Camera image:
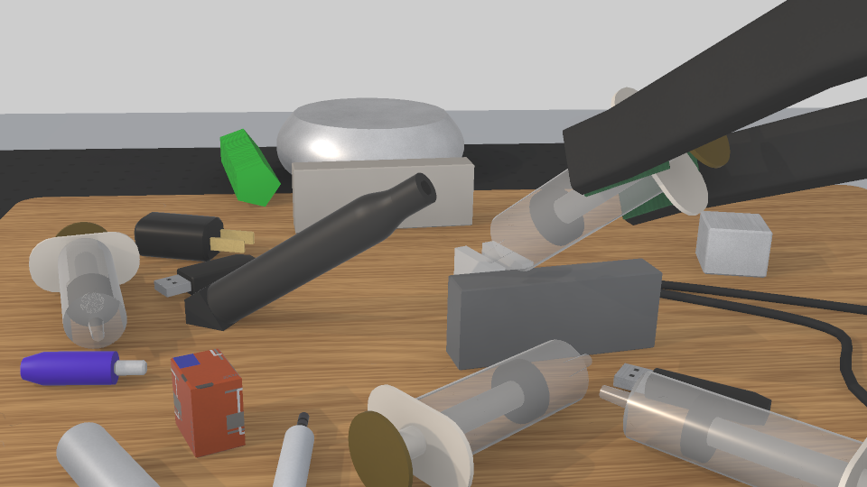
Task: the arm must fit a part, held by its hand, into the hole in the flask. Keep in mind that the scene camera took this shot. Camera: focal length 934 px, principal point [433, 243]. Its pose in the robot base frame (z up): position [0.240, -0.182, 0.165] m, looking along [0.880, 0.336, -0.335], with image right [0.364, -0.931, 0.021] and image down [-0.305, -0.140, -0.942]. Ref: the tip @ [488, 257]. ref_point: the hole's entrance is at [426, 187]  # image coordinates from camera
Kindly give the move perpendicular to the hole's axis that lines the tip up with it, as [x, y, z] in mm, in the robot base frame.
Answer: [-7.5, 19.6, 28.7]

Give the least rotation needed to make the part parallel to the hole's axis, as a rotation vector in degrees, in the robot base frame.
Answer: [6, 7, 11]

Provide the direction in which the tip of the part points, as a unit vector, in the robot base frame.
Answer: [0.22, 0.74, -0.63]

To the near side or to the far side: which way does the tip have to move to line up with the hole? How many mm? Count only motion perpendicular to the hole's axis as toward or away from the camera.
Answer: 11 mm to the near side

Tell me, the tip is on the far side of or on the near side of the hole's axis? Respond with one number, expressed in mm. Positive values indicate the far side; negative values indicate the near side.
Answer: 11

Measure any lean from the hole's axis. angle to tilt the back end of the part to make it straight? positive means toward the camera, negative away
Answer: -13.4°

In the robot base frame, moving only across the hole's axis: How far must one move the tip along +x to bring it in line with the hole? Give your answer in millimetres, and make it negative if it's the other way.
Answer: -7

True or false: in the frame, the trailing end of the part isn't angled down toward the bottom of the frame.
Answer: True

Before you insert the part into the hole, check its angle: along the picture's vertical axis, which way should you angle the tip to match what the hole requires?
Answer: Up
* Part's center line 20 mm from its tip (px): [525, 235]
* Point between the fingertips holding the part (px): [600, 179]
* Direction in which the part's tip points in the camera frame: [-0.62, 0.42, 0.66]
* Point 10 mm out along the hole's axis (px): [447, 175]
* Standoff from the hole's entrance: 4 mm
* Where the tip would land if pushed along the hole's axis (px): [480, 262]
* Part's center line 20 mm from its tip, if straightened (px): [533, 235]
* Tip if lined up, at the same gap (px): [434, 182]
